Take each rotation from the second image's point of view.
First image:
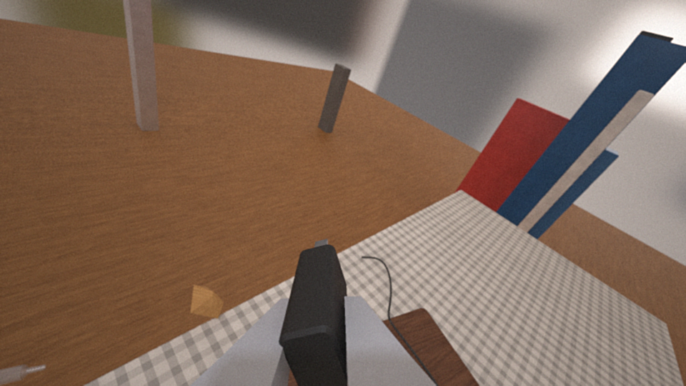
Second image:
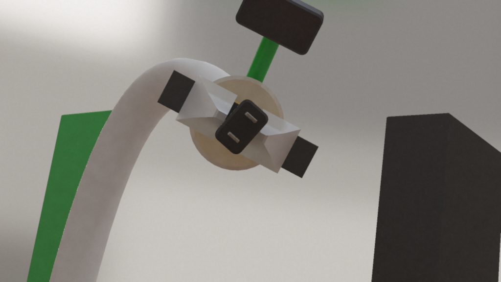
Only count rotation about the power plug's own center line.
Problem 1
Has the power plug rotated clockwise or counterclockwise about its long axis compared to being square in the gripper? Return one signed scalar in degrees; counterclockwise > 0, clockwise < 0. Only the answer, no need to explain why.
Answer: -14

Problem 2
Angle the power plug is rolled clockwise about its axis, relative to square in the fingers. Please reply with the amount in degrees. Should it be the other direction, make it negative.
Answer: 14
